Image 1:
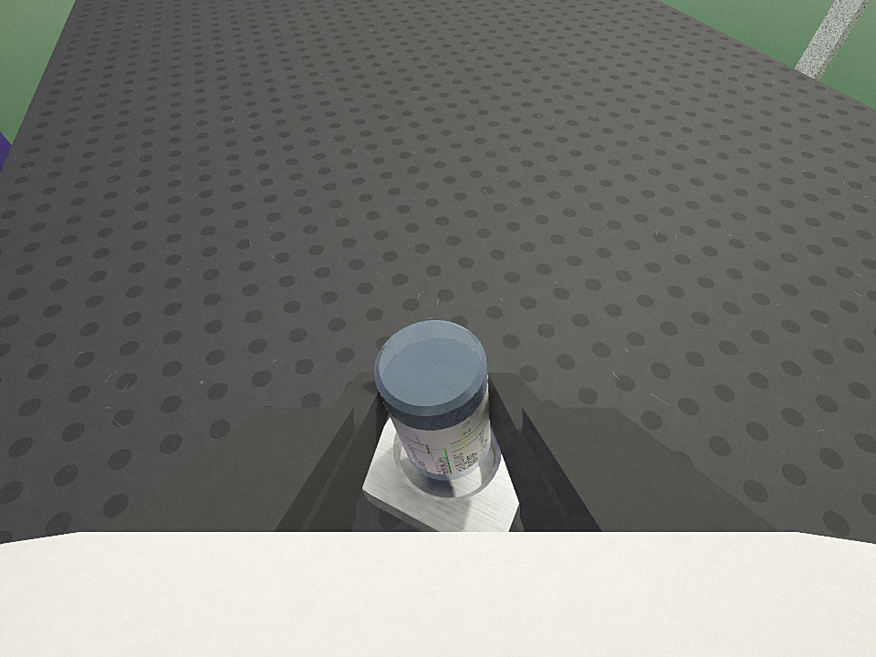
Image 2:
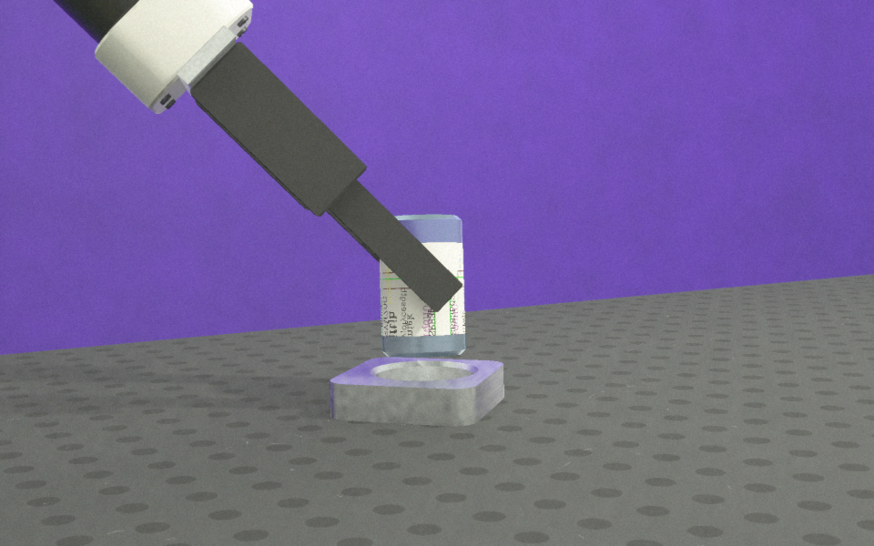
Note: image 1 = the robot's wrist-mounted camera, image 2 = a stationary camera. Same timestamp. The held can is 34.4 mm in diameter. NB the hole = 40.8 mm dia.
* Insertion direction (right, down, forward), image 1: [0.00, 0.61, 0.79]
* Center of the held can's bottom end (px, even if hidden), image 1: x=447, y=439

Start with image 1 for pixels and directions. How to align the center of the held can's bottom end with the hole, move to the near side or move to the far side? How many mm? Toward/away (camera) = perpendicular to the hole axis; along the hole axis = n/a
0.0 mm
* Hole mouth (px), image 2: x=424, y=370
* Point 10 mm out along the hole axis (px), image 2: x=423, y=346
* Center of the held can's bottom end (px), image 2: x=424, y=355
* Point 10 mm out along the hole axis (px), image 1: x=447, y=435
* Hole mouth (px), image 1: x=447, y=445
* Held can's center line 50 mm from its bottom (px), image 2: x=420, y=233
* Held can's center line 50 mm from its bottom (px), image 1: x=431, y=372
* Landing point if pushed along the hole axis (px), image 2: x=424, y=370
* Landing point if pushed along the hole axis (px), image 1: x=447, y=445
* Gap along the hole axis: 6.4 mm

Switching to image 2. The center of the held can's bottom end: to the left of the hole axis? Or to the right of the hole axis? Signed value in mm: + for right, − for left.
0.0
